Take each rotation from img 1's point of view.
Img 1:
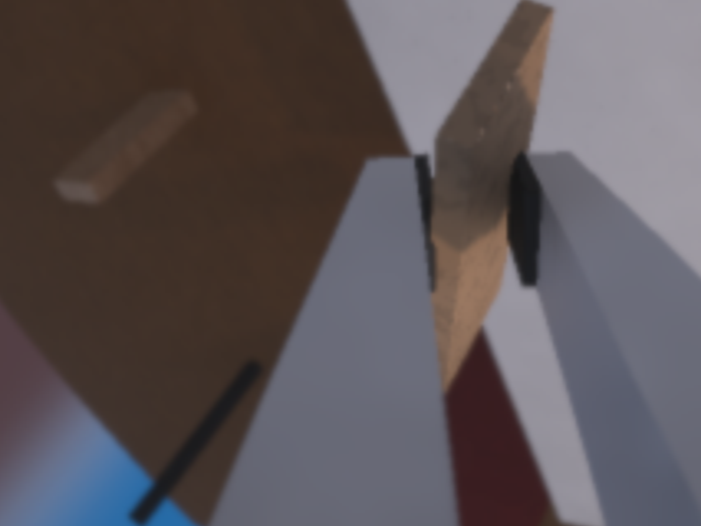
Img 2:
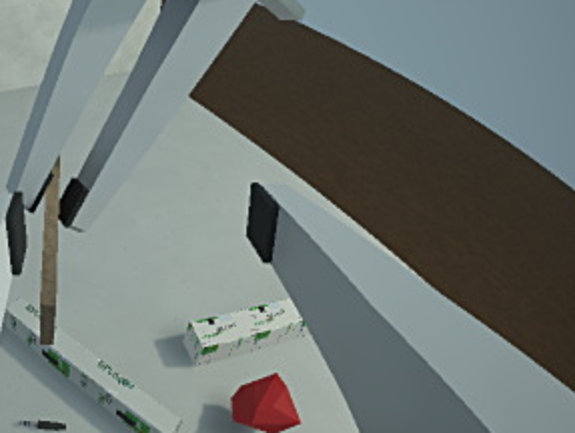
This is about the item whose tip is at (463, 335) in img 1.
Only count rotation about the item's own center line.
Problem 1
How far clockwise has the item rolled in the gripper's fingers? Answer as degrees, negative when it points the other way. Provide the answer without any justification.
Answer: 30
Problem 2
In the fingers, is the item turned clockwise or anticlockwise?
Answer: Clockwise
